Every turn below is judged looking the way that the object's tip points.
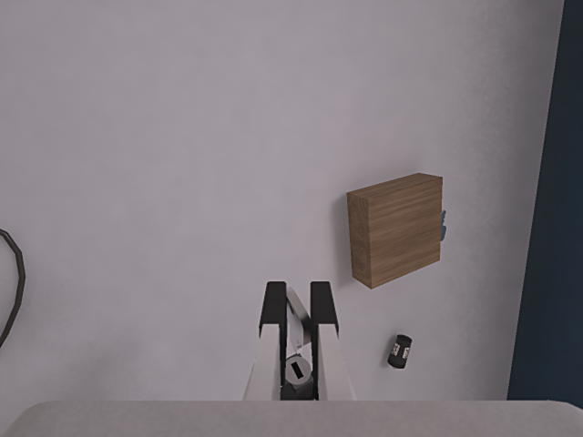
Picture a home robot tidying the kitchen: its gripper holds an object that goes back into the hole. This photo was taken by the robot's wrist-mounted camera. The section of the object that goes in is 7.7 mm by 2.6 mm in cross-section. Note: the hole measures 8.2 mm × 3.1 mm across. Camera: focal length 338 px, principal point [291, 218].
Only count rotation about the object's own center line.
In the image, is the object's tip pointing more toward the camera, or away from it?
Away
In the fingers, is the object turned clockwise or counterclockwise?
Counterclockwise
